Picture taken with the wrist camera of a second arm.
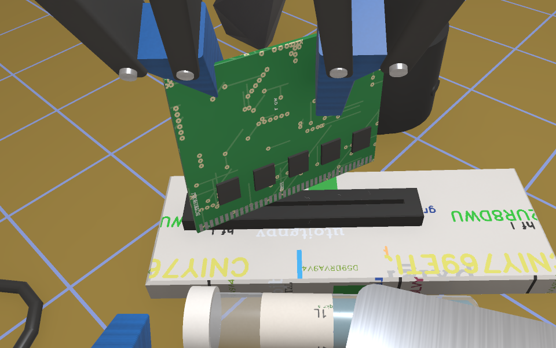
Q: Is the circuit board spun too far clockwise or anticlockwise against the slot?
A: anticlockwise
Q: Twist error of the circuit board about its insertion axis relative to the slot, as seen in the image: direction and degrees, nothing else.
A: counterclockwise 29.3°
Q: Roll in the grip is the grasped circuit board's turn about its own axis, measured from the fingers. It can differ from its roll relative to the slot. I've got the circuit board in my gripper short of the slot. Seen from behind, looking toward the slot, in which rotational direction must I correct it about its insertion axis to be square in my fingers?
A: Clockwise
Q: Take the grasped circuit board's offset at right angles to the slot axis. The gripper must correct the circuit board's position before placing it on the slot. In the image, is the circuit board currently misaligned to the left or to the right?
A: To the left
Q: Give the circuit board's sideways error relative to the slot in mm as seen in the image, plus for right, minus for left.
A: -3.9 mm
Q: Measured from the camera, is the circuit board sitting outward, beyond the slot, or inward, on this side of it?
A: Outward
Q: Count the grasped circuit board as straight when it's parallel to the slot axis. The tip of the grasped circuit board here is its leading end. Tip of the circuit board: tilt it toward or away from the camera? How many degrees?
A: Away, 4.4°
